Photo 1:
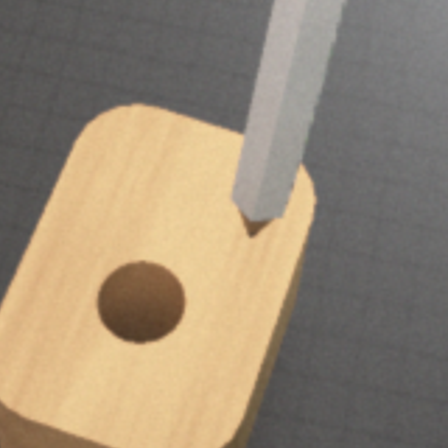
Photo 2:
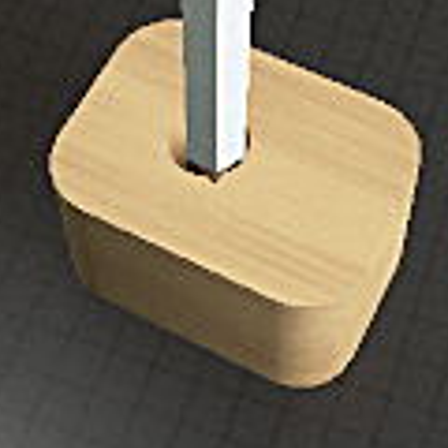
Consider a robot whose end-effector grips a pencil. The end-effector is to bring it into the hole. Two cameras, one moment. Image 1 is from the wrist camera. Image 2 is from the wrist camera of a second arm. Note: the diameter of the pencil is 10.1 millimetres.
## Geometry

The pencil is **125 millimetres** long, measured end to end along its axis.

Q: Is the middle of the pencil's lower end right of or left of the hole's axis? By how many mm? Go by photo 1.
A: Right, 17 mm
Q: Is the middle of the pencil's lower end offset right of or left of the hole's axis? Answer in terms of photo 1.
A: Right
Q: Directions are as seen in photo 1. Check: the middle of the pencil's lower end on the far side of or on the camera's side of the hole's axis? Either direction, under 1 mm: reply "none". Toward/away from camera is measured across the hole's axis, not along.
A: Far side
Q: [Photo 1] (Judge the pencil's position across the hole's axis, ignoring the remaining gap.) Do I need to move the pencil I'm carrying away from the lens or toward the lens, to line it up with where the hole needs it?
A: I need to move it toward the lens.
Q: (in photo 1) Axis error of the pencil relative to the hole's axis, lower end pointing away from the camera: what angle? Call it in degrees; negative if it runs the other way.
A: -2
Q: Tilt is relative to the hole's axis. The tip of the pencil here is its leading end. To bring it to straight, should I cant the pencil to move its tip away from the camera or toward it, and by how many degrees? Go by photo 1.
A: Tip away from the camera, 2°
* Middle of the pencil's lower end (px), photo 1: (251, 235)
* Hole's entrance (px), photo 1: (141, 301)
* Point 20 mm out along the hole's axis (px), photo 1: (142, 251)
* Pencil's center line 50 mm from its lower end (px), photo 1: (293, 67)
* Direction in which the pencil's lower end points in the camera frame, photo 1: [-0.14, 0.60, 0.79]
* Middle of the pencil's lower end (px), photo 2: (214, 180)
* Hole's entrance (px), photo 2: (208, 140)
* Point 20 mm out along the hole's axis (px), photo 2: (205, 79)
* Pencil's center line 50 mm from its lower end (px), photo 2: (215, 17)
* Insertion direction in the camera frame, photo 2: [0.01, 0.55, 0.83]
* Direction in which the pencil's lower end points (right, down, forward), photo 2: [-0.02, 0.50, 0.87]
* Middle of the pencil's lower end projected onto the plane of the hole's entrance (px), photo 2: (216, 229)
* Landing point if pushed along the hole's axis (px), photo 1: (245, 279)
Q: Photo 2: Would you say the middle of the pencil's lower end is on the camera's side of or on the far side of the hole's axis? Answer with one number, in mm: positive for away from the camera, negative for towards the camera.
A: -18
